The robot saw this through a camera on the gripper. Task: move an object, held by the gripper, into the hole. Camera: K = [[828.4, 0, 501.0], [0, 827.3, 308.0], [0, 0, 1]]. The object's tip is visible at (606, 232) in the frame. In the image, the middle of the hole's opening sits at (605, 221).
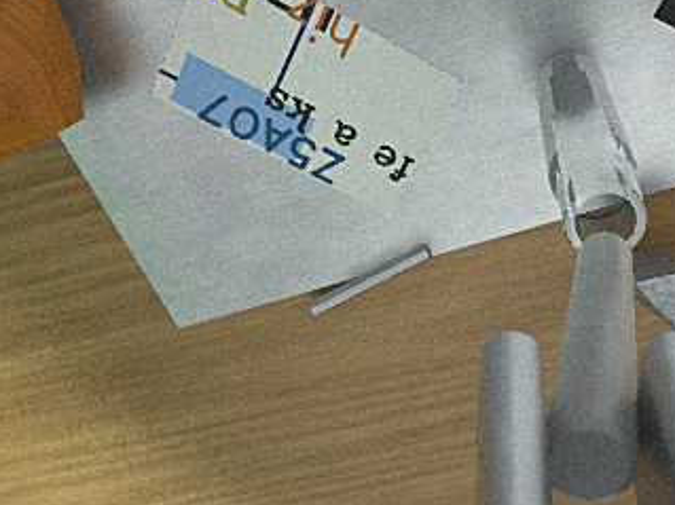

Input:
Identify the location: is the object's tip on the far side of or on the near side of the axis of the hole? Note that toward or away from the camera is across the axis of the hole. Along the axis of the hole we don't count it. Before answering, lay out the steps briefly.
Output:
Tip at (606, 232), hole at (605, 221)
Gap along the axis ≈ 3.3 mm
Pushed straight in, it lands at (605, 225)
Its miss has a component of 3.2 px to the far side
Scale that way ≈ 4.03 px/mm
Offset = 3.2 / 4.03 = 0.8 mm
Answer: Far side
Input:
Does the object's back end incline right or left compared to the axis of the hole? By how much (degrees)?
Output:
Left, 5 degrees
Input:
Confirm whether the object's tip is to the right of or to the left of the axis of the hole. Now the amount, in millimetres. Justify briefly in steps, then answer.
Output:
Tip at (606, 232), hole at (605, 221)
Gap along the axis ≈ 3.3 mm
Pushed straight in, it lands at (605, 225)
Its miss has a component of 1.3 px left
Scale that way ≈ 4.56 px/mm
Offset = 1.3 / 4.56 = 0.3 mm
Answer: Left, 0.3 mm
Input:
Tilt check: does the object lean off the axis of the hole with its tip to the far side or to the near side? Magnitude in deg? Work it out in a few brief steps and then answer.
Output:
If it were straight, the object would be seen about 27° from end-on
It's seen about 15° from end-on
Its back end leans 27 - 15 = 12° to the near side, so its tip points to the far side
Answer: Far side, 12 degrees
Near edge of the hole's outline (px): (598, 194)
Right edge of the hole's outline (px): (636, 213)
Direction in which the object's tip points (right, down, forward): [0.14, -0.35, 0.93]
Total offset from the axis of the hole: 0.8 mm
